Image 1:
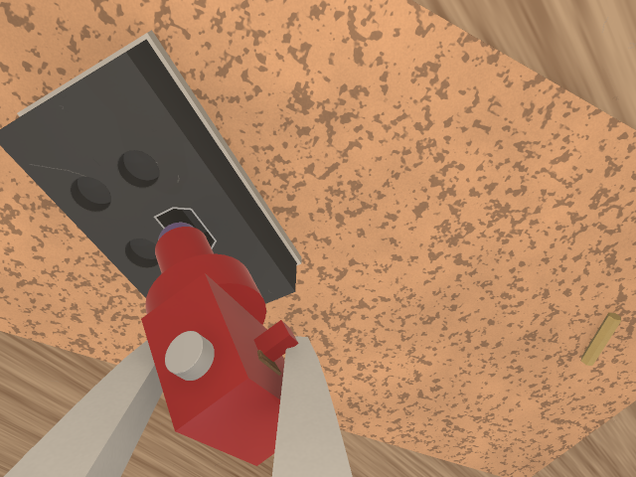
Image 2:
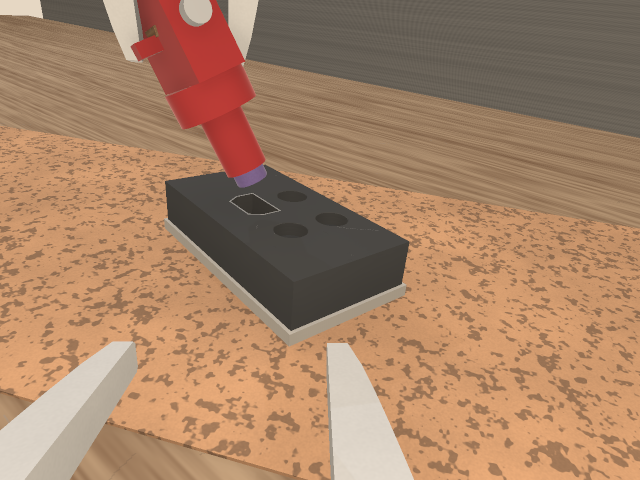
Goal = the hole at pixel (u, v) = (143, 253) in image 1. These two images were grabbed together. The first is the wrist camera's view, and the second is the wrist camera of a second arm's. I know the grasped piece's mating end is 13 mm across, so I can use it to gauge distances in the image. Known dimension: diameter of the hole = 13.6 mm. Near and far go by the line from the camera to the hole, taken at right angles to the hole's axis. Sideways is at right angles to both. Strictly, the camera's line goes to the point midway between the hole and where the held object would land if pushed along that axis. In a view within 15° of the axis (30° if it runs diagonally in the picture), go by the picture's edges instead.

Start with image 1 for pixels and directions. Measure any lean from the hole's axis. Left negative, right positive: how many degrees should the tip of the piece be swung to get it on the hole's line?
25°

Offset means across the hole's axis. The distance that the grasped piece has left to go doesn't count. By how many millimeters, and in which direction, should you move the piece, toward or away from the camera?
23.9 mm away from the camera

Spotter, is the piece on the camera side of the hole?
Yes

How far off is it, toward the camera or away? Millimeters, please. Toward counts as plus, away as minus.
+23.9 mm

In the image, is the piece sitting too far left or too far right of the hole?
Right

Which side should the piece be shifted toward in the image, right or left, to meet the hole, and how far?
Left, 8.1 mm

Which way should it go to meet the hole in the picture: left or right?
Left
